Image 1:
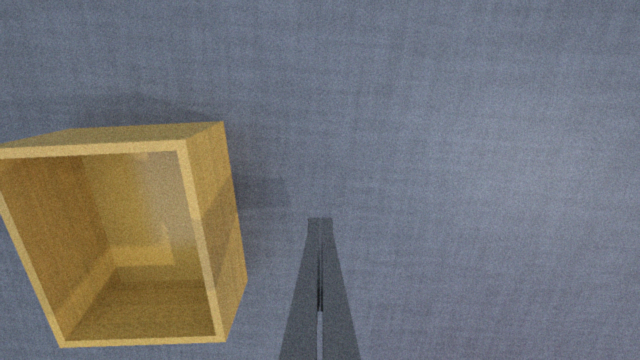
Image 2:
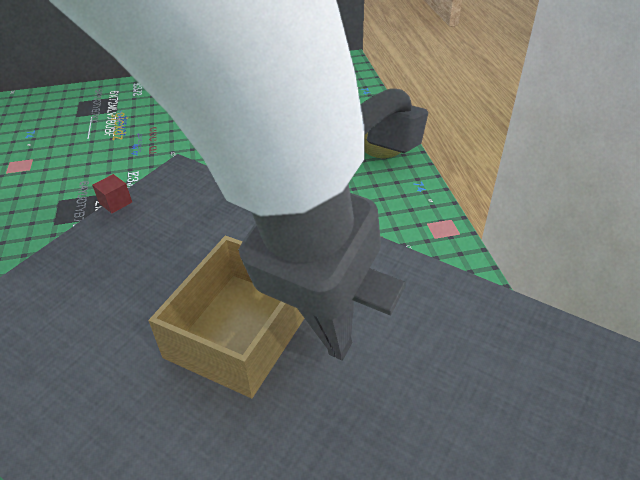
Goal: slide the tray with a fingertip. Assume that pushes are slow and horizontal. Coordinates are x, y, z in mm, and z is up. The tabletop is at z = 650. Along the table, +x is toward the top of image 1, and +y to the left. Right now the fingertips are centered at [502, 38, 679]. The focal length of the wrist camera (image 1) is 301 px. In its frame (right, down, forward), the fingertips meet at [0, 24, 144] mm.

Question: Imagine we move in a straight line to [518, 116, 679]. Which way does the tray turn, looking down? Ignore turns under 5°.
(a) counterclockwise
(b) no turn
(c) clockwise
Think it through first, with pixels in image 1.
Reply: The push goes from [320, 229] to [152, 198].
In image 1, it goes mostly left.
The center of mass is at [149, 226]. Projected to the push's height, it's at [137, 236].
The push's line passes above the center of mass.
Pushing left, above the center of mass, turns it counterclockwise.
Answer: a
